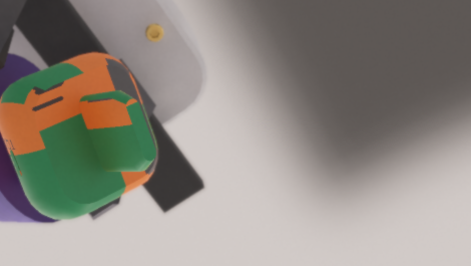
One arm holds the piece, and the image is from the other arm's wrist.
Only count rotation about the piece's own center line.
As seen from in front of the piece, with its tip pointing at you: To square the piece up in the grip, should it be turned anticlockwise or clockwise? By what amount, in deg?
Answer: anticlockwise, 20°
